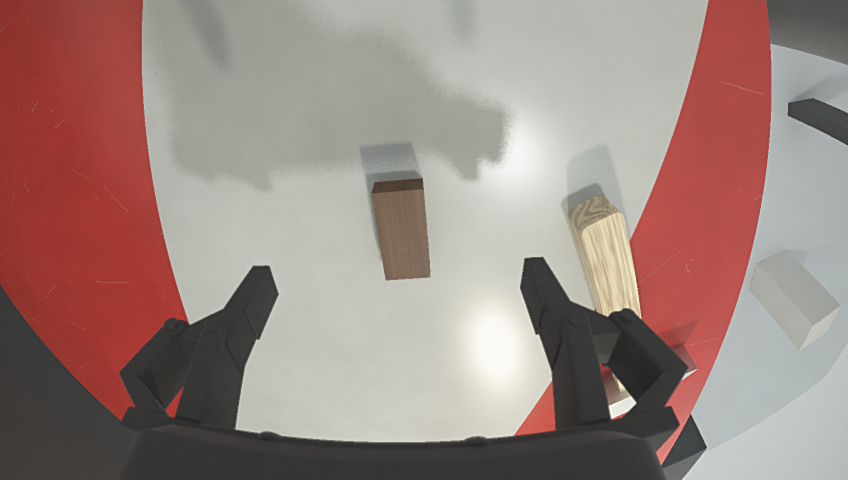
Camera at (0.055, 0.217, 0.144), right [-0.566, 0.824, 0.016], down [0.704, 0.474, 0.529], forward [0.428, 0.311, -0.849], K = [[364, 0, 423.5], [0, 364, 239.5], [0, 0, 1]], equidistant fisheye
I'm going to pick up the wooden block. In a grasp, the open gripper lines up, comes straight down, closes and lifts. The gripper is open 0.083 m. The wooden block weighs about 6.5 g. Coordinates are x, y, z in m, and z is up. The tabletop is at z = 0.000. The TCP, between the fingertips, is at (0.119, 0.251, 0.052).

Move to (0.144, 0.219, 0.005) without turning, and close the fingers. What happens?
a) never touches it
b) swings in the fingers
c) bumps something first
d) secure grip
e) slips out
c
